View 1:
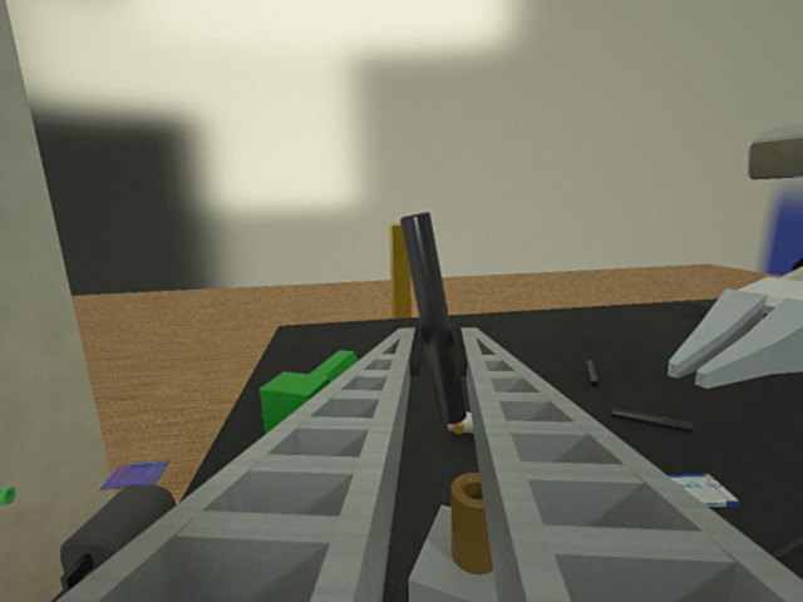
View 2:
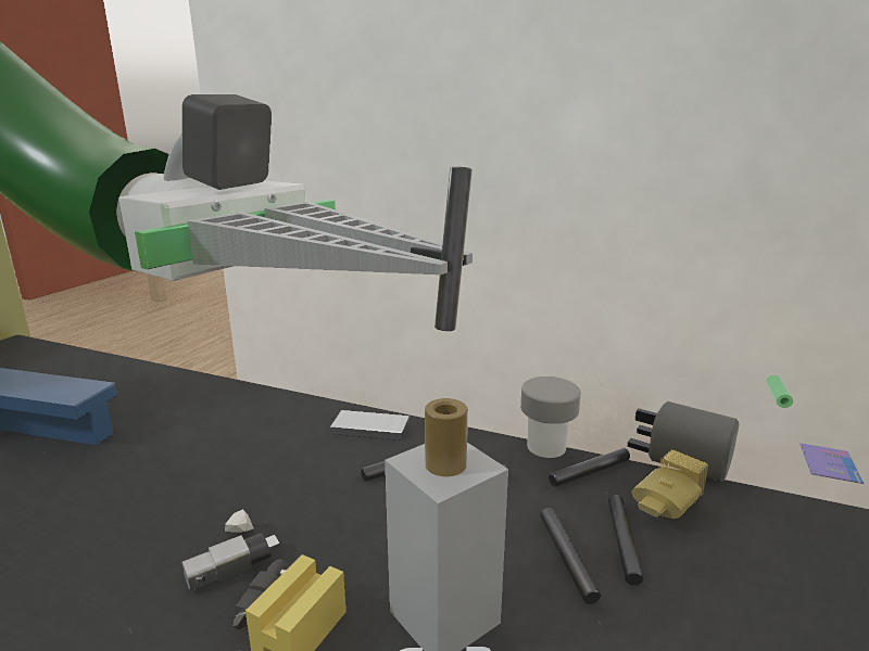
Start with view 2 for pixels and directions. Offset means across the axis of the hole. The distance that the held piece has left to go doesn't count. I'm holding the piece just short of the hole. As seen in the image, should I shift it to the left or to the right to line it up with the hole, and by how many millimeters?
To the right, 1 mm

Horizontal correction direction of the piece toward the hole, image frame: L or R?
R

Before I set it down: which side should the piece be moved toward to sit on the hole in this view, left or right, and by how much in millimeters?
Right, 1 millimeter

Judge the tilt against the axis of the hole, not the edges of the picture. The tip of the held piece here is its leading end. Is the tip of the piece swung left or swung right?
It's swung left.

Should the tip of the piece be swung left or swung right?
It should be swung right.

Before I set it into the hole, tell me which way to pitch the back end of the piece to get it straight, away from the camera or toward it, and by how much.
Toward the camera by 8°

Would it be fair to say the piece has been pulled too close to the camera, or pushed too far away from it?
pushed

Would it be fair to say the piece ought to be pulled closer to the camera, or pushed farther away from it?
pulled
